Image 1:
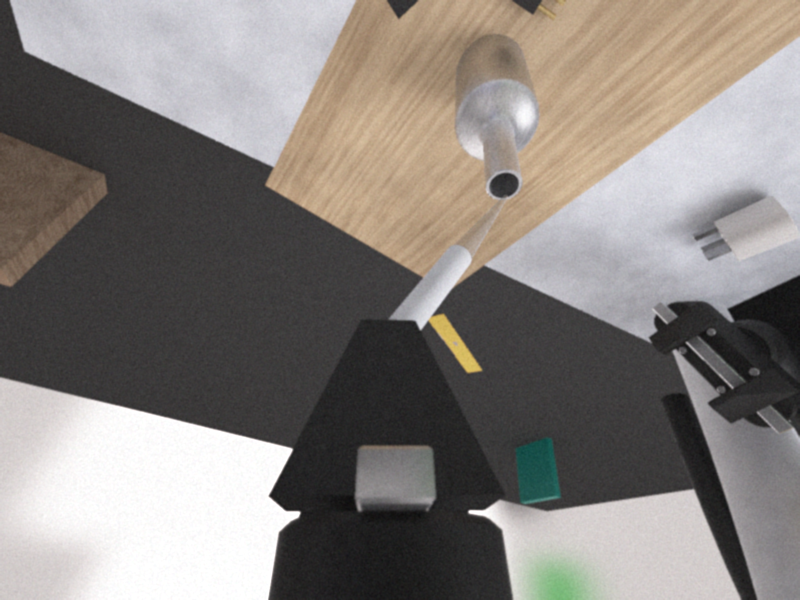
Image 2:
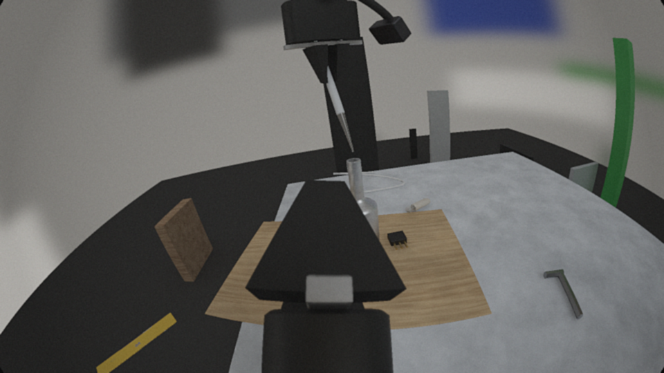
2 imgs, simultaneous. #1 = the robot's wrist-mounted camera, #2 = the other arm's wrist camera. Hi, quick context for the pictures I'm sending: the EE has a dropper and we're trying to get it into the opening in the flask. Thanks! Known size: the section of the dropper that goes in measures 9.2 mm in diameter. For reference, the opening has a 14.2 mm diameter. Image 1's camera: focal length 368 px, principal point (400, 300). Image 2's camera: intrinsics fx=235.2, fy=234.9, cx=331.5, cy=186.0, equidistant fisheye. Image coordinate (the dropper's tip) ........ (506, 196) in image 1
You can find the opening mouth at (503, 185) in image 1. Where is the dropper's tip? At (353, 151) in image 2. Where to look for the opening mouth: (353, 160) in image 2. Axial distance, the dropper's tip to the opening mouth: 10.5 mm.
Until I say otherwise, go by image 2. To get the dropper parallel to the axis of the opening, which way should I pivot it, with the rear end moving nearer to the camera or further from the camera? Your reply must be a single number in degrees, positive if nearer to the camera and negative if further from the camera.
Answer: 24
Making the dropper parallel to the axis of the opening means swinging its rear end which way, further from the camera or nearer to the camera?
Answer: Nearer
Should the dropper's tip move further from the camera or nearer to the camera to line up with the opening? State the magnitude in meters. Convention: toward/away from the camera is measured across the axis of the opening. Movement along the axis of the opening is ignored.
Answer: 0.0006 m nearer
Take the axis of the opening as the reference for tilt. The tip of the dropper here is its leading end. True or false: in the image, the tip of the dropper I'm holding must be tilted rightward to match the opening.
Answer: False
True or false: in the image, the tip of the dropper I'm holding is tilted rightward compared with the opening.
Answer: True
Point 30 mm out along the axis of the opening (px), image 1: (508, 225)
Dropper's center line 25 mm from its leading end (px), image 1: (484, 223)
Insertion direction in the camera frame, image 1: [0.11, -0.77, 0.63]
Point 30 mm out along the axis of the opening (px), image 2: (350, 135)
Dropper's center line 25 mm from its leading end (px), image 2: (346, 132)
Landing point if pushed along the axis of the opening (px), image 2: (354, 159)
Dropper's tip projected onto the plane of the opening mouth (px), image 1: (504, 183)
